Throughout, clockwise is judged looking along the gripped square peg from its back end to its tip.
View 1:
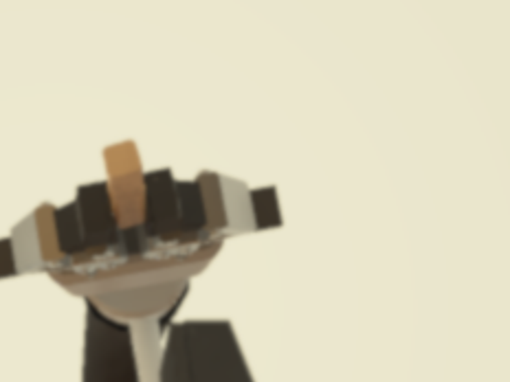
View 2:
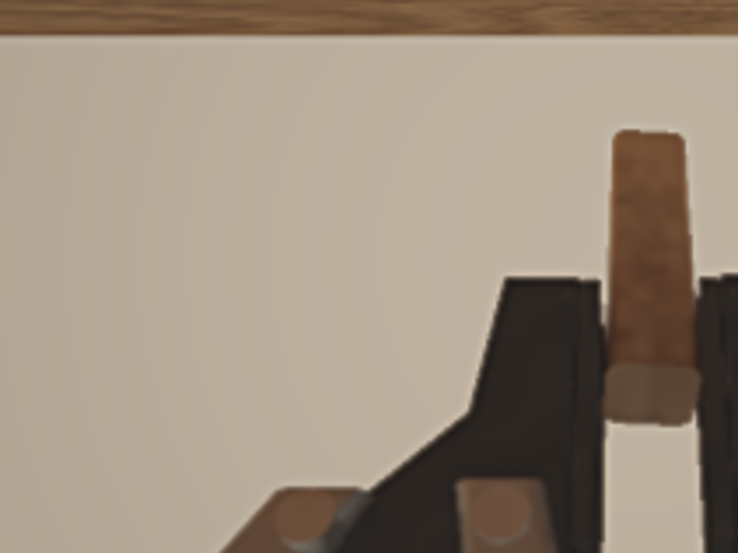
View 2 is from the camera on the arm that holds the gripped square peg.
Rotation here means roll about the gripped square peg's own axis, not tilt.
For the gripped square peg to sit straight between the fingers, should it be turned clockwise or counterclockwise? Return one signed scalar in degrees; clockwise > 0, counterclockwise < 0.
-6
